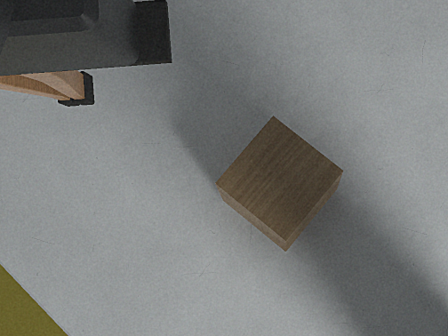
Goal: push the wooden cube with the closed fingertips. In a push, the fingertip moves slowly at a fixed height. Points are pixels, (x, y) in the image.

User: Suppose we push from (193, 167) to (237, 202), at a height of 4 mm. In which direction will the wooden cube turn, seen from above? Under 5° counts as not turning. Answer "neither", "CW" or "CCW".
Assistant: CCW
